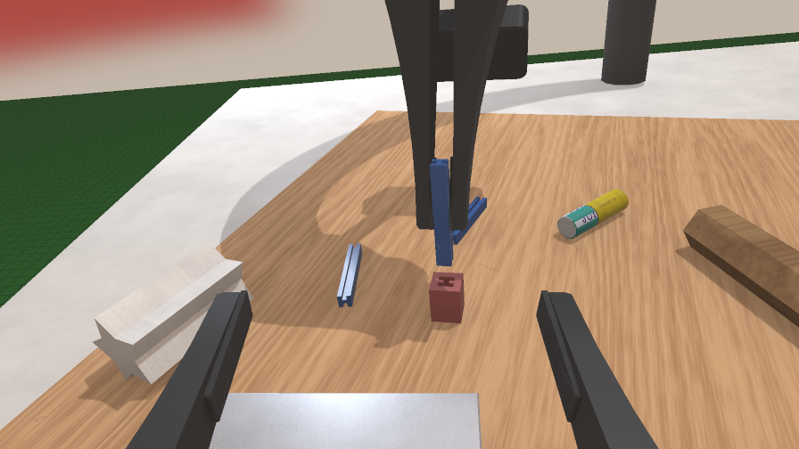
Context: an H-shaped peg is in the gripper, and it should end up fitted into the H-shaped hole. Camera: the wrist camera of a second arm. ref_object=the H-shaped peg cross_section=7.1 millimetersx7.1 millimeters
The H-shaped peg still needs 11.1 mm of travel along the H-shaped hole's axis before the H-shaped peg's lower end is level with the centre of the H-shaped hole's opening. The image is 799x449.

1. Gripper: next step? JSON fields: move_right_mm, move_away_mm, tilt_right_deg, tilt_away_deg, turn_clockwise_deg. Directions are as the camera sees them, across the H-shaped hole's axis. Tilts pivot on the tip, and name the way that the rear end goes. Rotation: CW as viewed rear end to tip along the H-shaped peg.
{"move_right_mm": 0.0, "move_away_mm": 0.0, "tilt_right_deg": 0, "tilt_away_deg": 0, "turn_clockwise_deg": 0}

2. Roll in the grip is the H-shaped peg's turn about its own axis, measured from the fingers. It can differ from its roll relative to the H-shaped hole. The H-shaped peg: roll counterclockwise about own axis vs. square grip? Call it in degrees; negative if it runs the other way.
0

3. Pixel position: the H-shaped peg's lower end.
[445, 262]

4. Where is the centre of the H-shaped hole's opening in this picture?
[446, 281]

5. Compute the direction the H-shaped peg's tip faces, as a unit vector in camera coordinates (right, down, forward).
[0.09, 0.86, 0.50]

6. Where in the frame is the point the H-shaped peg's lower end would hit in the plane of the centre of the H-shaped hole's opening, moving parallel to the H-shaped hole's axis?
[446, 281]

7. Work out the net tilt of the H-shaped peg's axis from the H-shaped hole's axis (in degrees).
0 degrees
